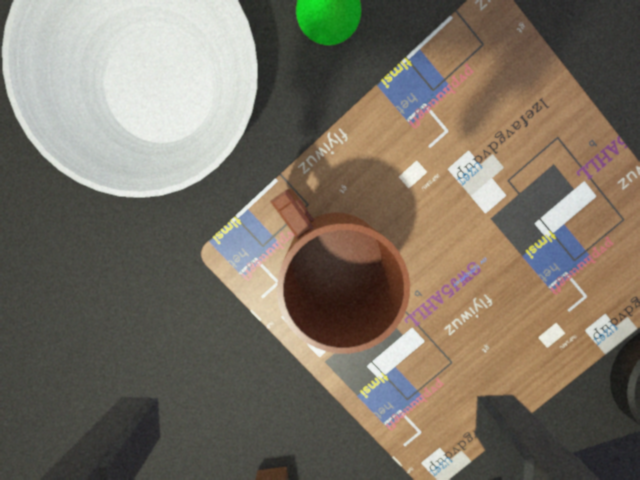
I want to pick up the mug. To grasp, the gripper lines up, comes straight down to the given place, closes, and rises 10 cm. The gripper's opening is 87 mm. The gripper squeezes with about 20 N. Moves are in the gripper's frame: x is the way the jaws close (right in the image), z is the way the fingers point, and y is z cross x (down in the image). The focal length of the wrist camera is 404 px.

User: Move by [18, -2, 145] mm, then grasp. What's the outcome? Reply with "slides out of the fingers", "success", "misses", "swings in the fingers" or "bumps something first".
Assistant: success

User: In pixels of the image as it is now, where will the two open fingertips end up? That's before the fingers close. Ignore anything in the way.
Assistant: [276, 282] and [414, 281]

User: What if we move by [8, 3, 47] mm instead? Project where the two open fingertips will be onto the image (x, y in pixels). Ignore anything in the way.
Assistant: [227, 354] and [449, 353]

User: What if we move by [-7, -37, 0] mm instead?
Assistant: [124, 286] and [455, 285]
